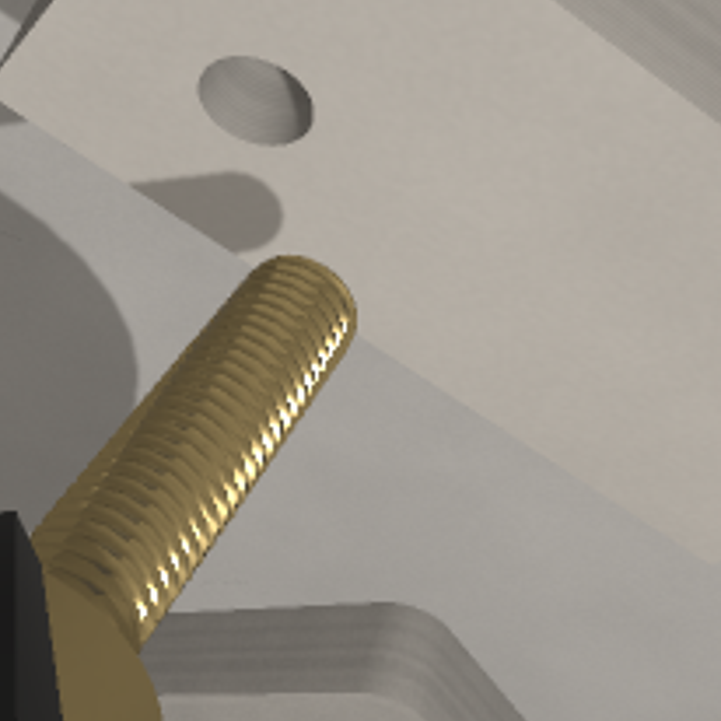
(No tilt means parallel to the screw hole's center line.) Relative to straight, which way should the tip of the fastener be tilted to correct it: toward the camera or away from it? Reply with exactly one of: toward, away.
toward
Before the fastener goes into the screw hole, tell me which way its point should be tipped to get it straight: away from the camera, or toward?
Toward
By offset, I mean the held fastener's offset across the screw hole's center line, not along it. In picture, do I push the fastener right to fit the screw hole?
No
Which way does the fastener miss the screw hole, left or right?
right
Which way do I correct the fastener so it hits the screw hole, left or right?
left
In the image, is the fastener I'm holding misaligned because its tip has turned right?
Yes
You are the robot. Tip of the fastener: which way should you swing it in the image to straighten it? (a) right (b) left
b
